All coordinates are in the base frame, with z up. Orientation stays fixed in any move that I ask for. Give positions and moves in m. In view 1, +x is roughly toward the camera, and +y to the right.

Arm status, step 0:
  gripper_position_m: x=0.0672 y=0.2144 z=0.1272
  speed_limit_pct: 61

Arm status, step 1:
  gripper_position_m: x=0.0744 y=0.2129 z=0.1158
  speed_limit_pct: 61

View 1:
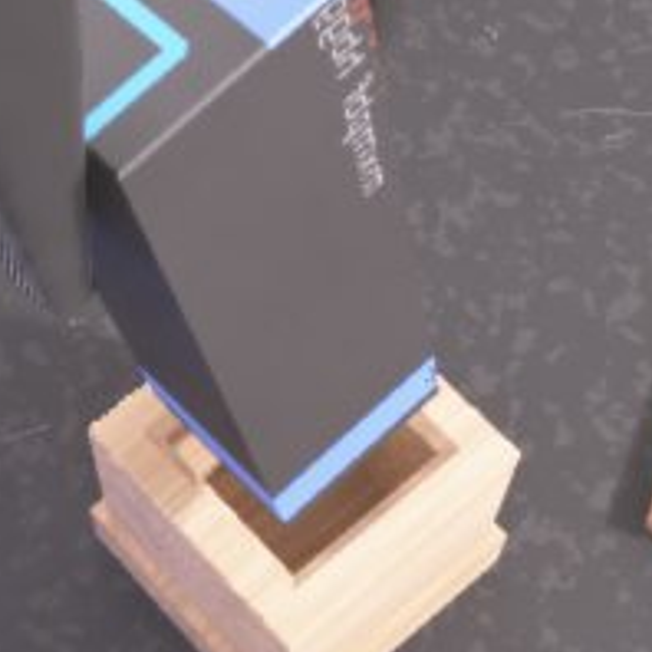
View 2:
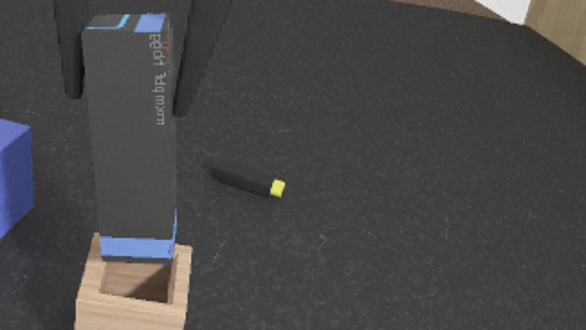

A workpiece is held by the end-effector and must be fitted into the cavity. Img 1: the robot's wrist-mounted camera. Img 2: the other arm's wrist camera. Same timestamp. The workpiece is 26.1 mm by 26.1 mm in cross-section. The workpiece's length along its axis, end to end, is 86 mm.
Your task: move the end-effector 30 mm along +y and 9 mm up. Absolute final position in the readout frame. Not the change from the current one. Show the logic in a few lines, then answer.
Now at x=0.0744 y=0.2129 z=0.1158
Move by x=0.0000 y=0.0300 z=0.0090
x: 0.0744 + 0.0000 = 0.0744
y: 0.2129 + 0.0300 = 0.2429
z: 0.1158 + 0.0090 = 0.1248
So: x=0.0744 y=0.2429 z=0.1248
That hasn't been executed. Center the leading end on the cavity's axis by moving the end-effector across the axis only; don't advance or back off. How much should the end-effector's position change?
x=0.0010 y=0.0009 z=0.0000
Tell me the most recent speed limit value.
61%
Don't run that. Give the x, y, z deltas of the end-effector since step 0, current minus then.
x=0.0072 y=-0.0015 z=-0.0114
